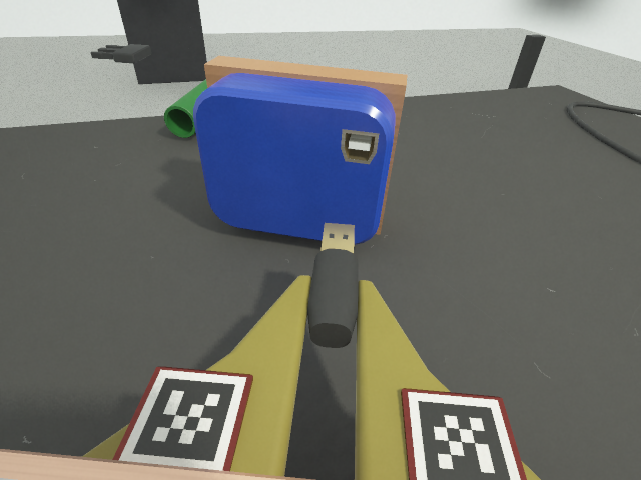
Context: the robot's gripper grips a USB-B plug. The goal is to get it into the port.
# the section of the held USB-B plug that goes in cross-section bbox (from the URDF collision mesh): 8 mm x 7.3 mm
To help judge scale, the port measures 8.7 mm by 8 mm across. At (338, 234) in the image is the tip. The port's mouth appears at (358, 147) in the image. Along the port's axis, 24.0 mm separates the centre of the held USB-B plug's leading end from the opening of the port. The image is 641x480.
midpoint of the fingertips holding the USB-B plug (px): (334, 283)
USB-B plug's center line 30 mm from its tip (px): (331, 320)
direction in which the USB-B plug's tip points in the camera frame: [0.07, -0.63, 0.77]
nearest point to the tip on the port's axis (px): (347, 188)
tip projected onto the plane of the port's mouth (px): (350, 189)
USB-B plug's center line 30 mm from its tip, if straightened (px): (316, 318)
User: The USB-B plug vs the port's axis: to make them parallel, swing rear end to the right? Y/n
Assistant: no
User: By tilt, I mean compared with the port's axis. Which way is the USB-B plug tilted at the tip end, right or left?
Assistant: Left
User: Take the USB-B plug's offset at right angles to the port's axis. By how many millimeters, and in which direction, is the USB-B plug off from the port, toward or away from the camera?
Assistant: 14.7 mm away from the camera
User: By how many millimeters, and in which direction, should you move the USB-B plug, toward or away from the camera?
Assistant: 14.7 mm toward the camera
